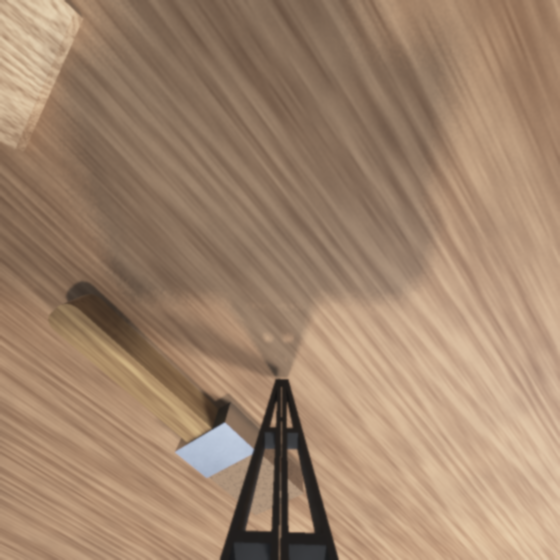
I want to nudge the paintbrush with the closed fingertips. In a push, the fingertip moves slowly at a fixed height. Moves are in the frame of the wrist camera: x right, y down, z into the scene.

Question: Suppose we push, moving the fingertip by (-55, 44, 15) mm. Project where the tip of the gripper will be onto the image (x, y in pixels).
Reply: (189, 444)

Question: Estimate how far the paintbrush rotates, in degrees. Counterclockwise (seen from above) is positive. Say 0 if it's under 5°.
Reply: -25

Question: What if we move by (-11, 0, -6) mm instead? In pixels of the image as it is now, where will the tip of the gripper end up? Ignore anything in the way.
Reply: (259, 389)

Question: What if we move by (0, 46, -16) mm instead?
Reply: (282, 502)

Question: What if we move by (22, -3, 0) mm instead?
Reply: (323, 377)
